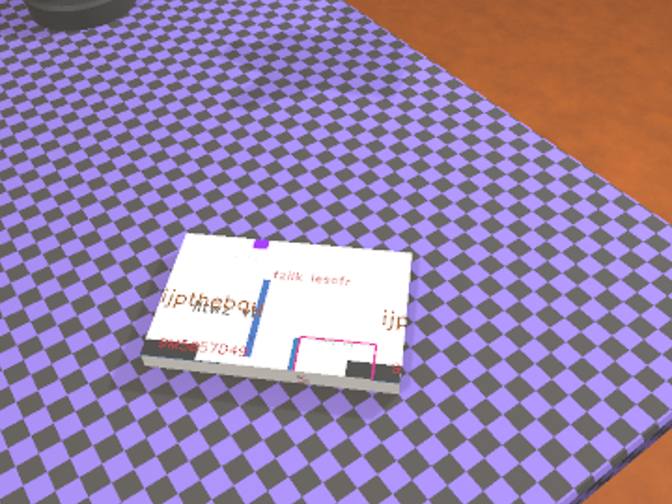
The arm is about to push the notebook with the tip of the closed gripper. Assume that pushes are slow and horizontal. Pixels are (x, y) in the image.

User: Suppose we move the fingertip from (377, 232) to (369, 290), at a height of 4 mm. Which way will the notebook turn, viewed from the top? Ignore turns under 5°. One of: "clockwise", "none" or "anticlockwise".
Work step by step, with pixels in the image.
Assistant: In the image, it goes mostly down.
The center of mass is at (284, 307).
The push's line passes right of the center of mass.
Pushing down, right of the center of mass, turns it clockwise.
Answer: clockwise
